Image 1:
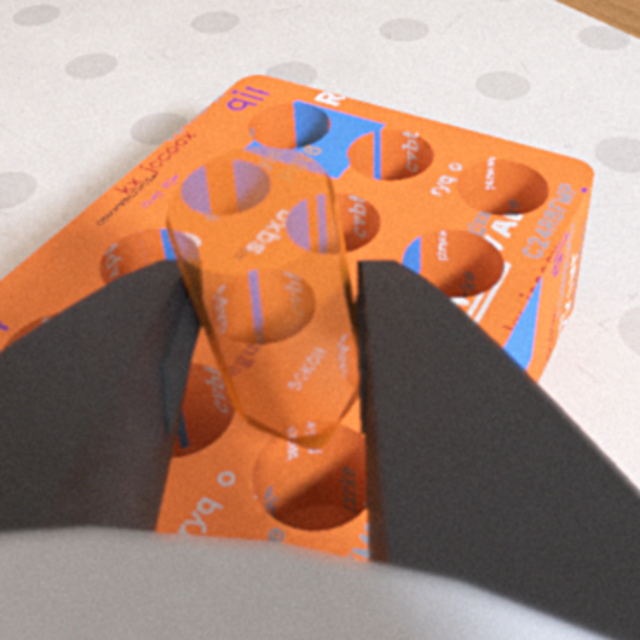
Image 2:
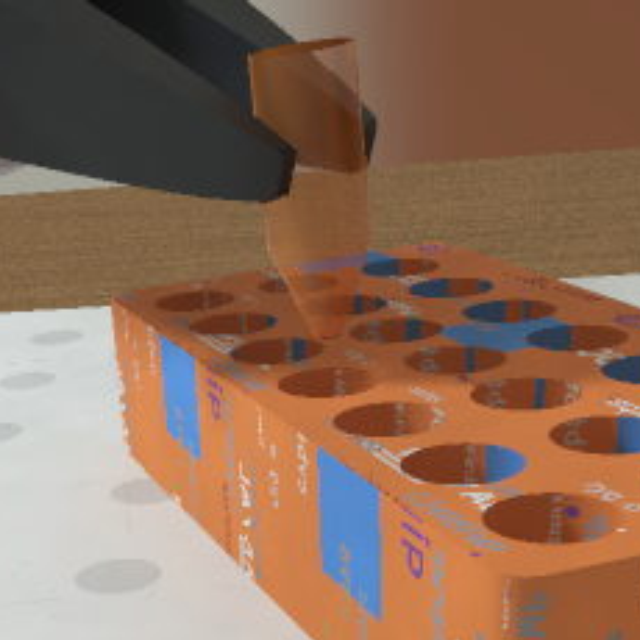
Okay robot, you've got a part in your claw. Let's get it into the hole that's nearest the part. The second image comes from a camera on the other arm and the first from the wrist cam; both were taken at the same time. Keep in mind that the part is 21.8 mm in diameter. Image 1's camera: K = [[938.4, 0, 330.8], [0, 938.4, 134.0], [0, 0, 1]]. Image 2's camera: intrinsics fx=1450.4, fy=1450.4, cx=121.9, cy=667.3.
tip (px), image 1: (314, 435)
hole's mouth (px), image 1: (316, 472)
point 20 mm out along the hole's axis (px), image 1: (311, 397)
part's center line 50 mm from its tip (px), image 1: (261, 247)
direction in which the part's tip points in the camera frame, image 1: [0.13, 0.72, 0.68]
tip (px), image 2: (328, 337)
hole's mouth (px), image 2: (328, 382)
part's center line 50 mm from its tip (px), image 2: (305, 90)
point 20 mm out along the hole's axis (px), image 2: (325, 290)
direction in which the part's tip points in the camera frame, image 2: [0.14, 0.95, 0.29]
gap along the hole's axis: 9.8 mm
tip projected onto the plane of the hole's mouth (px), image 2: (329, 382)
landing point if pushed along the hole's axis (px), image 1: (316, 471)
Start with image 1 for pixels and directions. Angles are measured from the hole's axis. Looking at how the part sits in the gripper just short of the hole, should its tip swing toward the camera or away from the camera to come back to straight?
Its tip should swing 8° toward the camera.
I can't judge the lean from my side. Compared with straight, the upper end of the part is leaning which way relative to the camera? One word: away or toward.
toward
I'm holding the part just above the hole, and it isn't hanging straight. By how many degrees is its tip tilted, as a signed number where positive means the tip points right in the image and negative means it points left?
6°
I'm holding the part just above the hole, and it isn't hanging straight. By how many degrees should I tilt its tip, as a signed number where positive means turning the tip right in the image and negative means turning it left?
-6°
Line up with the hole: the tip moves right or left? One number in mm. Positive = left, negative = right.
0.0
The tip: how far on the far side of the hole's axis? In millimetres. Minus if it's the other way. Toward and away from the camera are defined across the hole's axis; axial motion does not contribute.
0.3
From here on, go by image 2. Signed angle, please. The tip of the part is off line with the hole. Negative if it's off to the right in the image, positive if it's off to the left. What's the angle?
-4°
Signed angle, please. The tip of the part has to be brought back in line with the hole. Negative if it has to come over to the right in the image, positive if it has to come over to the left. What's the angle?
4°
